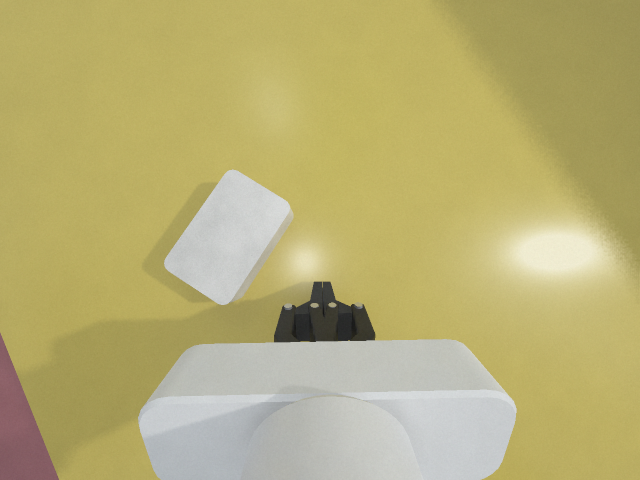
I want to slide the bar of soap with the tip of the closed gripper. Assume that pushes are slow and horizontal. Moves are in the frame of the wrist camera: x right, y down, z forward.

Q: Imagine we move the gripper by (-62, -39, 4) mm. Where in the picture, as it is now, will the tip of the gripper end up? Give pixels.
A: (239, 239)

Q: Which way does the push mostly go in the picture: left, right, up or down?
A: left

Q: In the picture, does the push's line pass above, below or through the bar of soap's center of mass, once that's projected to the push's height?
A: Through it

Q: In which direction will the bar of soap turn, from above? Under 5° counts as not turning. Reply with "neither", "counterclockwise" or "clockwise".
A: neither

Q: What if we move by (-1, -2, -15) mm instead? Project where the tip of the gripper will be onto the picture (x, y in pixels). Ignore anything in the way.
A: (320, 295)

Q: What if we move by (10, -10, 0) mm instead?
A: (335, 278)
